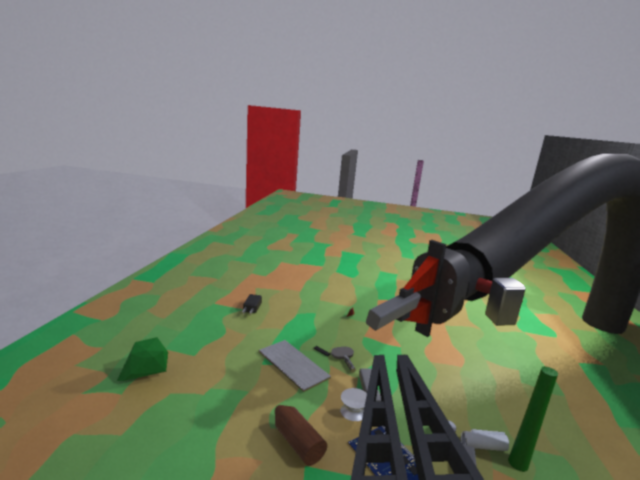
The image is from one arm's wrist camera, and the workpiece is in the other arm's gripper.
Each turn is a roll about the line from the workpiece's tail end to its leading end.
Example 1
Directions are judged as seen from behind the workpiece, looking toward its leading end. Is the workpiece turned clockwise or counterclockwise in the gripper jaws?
Counterclockwise
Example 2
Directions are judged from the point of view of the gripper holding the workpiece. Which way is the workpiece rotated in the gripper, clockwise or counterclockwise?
Counterclockwise
